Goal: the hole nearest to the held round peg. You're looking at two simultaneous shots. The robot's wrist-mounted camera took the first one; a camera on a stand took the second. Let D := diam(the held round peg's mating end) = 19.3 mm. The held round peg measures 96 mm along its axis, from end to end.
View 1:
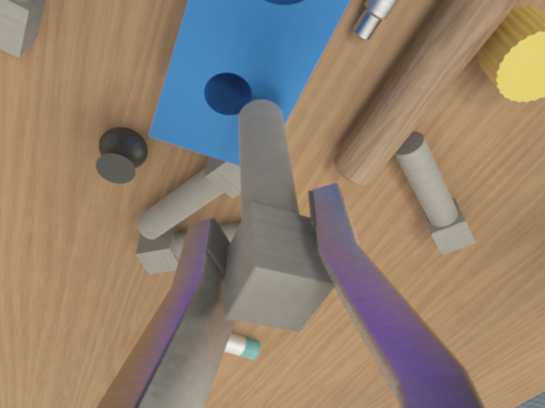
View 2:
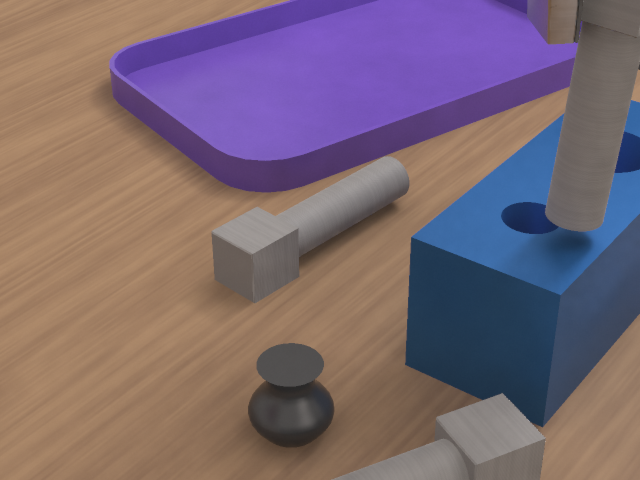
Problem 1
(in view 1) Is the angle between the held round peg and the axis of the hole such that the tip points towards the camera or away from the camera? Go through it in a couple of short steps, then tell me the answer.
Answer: Tip at [260, 119]
50 mm back along its center line: [268, 194]
If it were straight, that would be at [259, 196]
The difference has a component of 3.1 px towards the camera
At about 2.13 px/mm, that's 3.1 / 2.13 = 1.5 mm
Its tail end leans asin(1.5 / 50) = 2° that way, so its tip points away from the camera
Answer: Away
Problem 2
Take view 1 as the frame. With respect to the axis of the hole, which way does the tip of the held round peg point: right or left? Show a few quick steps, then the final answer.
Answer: Tip at [260, 119]
50 mm back along its center line: [268, 194]
If it were straight, that would be at [259, 196]
The difference has a component of 8.5 px right
At about 2.85 px/mm, that's 8.5 / 2.85 = 3.0 mm
Its tail end leans asin(3.0 / 50) = 3° that way, so its tip points left
Answer: Left
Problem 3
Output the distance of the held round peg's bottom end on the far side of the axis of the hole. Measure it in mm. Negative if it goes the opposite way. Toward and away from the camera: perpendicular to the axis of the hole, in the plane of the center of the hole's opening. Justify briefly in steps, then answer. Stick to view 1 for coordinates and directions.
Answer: View 1: tip at [260, 119], hole at [228, 94]
View 2: tip at [574, 215], hole at [531, 217]
Let g be the gap along the axis, d the offset away from view 1's camera, and s the offset to the right in view 1
s ≈ 14.8 mm
In view 1 it looks 8.2 mm out along the axis: 0.5 g + 0.87 d - 0.06 s = 8.2
In view 2 it looks 2.1 mm out along the axis: 0.85 g - 0.52 d - 0.07 s = 2.1
Solving: g = 7.5 mm, d = 6.2 mm
Answer: 6.2
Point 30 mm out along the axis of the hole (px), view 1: [223, 133]
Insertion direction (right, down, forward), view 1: [-0.01, -0.68, 0.73]
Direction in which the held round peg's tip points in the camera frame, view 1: [-0.07, -0.66, 0.75]
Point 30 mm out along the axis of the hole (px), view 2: [540, 141]
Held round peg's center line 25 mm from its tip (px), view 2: [588, 150]
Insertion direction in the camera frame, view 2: [0.01, 0.83, 0.55]
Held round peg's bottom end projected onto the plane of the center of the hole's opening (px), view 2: [571, 234]
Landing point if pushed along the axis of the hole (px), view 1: [261, 110]
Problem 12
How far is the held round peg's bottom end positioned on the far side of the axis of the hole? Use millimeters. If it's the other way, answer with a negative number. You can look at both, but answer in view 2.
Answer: -7.9
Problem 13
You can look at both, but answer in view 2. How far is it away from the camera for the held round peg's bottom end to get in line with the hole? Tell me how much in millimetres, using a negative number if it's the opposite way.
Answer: 7.9
